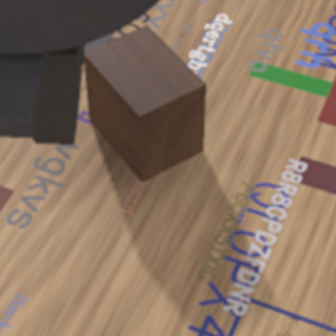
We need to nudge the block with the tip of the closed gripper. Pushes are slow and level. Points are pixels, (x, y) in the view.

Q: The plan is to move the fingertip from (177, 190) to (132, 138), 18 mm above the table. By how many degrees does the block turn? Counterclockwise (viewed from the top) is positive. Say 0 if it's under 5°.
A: -34
